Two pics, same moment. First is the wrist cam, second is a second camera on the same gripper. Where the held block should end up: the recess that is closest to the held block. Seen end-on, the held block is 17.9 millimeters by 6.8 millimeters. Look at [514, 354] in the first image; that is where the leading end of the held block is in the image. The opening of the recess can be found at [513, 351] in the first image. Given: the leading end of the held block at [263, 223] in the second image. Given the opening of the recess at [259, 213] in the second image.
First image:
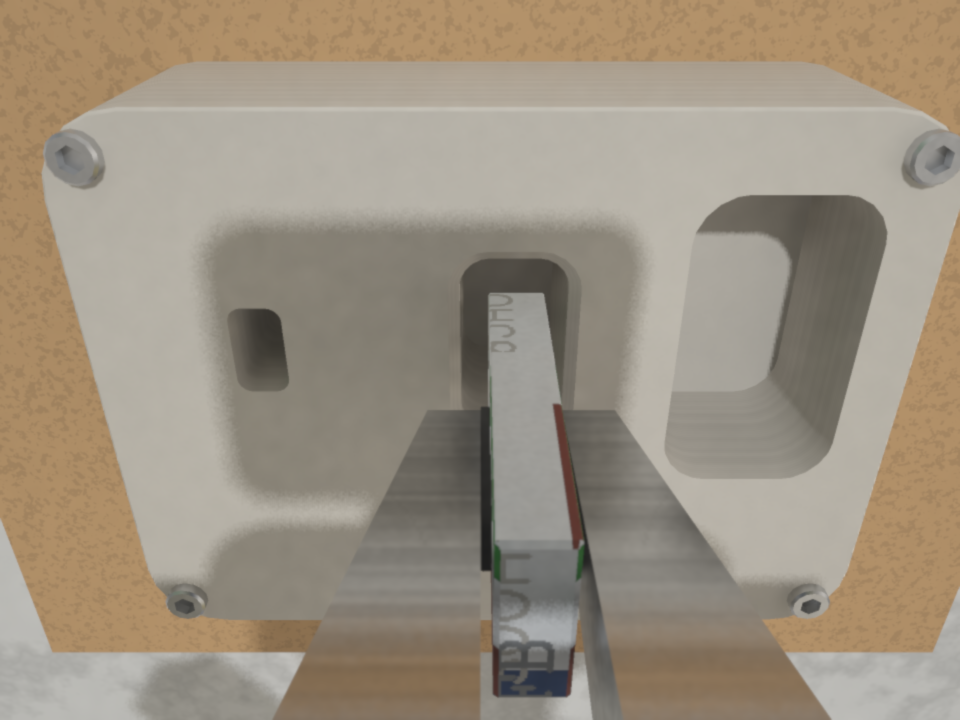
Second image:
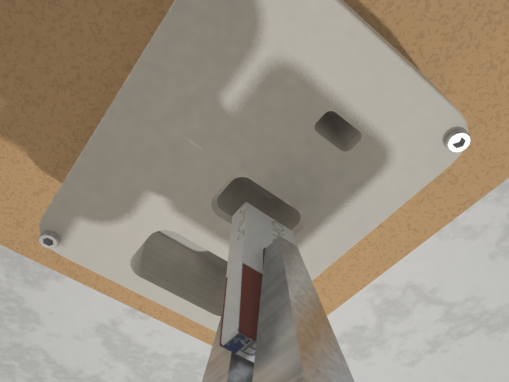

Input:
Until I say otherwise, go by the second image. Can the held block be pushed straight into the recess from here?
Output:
Yes. It's lined up and straight, so guide it straight in.
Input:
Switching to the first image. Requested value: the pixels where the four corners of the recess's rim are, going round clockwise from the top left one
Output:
[458, 263], [571, 263], [561, 429], [461, 429]
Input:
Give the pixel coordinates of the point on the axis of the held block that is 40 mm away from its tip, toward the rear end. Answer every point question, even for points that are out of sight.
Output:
[532, 587]
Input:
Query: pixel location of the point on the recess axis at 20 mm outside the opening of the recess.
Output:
[519, 438]
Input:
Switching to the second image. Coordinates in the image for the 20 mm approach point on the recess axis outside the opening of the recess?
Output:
[258, 258]
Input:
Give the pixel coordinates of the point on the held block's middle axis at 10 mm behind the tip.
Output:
[263, 246]
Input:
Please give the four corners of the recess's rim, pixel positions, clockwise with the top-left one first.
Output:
[239, 174], [306, 219], [276, 246], [211, 206]
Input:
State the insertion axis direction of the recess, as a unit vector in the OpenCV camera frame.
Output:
[0.02, -0.55, 0.83]
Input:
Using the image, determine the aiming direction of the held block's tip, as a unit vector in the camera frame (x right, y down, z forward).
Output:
[0.02, -0.55, 0.83]
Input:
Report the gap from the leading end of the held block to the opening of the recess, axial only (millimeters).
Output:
3.8 mm
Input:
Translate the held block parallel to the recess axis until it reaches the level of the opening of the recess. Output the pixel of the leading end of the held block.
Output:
[263, 215]
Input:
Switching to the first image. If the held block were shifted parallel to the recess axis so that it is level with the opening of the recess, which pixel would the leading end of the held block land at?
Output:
[513, 340]
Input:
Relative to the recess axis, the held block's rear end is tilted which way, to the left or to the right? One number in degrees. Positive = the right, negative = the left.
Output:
0
